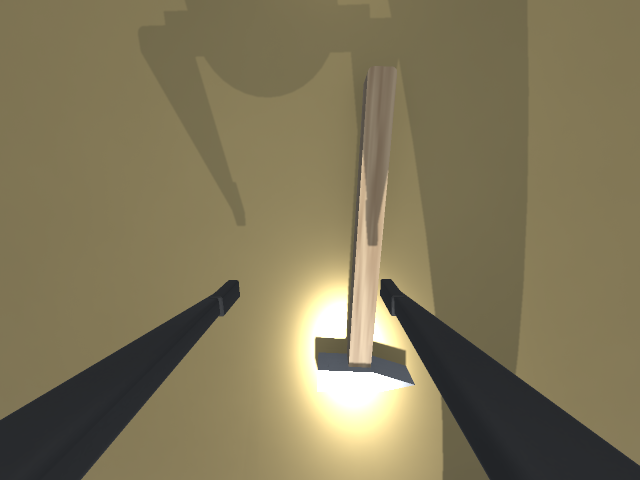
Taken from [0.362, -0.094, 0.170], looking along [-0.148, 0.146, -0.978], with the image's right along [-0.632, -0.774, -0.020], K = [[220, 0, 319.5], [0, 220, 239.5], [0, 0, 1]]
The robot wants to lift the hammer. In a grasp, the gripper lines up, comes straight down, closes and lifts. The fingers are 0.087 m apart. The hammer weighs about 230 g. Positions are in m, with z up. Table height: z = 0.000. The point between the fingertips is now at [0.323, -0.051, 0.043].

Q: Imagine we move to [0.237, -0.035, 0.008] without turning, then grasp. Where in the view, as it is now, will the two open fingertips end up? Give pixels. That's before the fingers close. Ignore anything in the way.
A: [311, 355] and [414, 356]

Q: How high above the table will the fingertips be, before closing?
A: 0.008 m

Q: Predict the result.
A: It's held firmly, and lifts cleanly.
